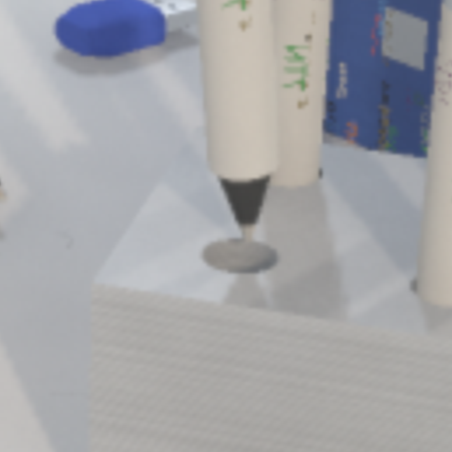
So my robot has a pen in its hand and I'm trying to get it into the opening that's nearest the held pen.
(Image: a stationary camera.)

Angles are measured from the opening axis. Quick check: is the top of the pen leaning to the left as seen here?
Yes.
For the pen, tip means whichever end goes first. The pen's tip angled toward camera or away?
away
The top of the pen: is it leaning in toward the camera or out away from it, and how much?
In toward the camera, 3 degrees
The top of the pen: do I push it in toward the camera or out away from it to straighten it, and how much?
Out away from the camera, 3 degrees
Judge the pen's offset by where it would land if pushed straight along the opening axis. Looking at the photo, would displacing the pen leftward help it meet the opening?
Yes
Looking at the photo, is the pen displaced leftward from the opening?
No
